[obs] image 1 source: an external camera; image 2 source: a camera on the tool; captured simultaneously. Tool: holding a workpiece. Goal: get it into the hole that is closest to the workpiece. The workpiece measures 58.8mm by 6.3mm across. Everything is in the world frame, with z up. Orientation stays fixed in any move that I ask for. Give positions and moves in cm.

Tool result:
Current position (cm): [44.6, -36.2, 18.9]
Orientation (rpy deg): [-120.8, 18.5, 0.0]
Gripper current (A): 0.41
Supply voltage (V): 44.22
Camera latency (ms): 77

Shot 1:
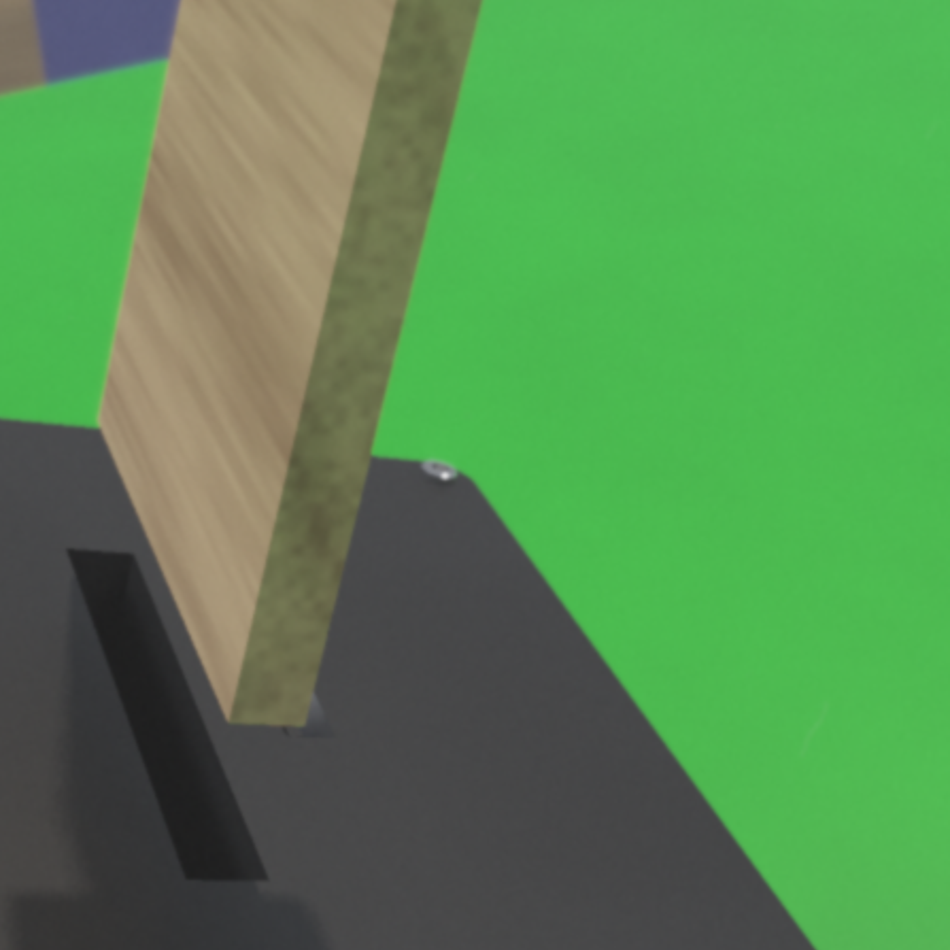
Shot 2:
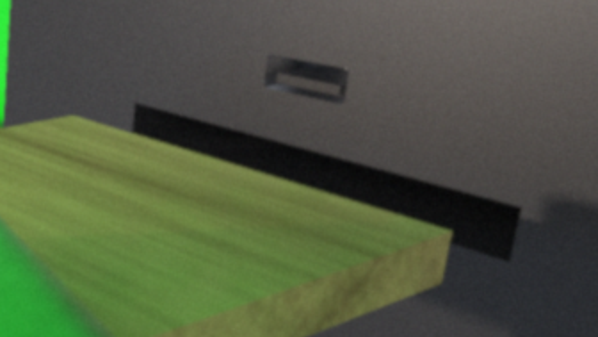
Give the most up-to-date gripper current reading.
0.41 A
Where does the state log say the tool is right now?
[44.6, -36.2, 18.9]
